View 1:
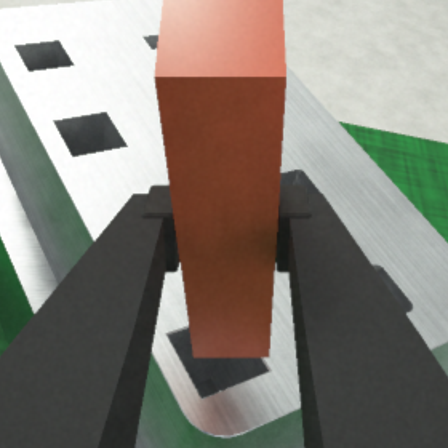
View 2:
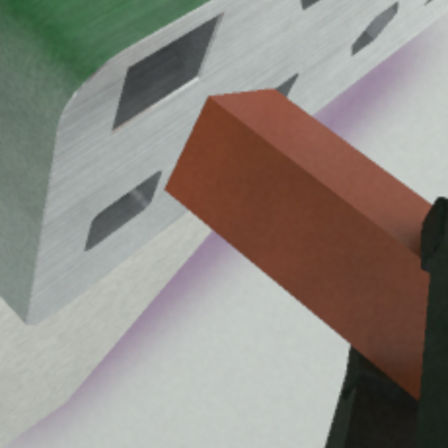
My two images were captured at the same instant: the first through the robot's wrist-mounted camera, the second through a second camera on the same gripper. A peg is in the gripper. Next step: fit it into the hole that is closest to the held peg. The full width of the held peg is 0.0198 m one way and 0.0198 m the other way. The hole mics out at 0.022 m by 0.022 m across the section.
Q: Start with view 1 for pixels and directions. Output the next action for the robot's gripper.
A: Tilt the peg's rear end 9 degrees to the right and 11 degrees away from the viewer, pivoting on its tip. Roll it 29 degrees anticlockwise, as seen from its rear end. Move the peg 1.1 mm to the left and 1.0 mm away from the viewer. Then push it straight in.
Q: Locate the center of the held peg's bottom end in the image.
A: (231, 323)
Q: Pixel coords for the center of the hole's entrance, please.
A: (218, 352)
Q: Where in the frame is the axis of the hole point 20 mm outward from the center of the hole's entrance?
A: (231, 310)
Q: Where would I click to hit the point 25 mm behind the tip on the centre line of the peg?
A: (230, 275)
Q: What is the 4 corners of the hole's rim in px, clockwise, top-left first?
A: (167, 334), (232, 311), (269, 370), (202, 397)
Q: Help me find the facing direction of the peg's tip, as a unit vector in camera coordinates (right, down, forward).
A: [0.00, 0.60, 0.80]
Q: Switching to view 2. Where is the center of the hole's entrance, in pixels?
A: (167, 73)
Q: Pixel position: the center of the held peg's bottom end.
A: (220, 136)
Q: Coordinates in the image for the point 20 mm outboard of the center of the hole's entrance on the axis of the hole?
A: (241, 147)
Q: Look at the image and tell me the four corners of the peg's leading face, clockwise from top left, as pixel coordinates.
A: (208, 95), (273, 88), (231, 172), (163, 189)
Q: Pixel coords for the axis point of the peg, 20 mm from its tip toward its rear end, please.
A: (300, 199)
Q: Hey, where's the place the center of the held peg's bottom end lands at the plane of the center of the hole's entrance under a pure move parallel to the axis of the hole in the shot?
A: (161, 77)
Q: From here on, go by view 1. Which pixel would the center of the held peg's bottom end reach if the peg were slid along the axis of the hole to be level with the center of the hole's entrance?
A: (221, 356)
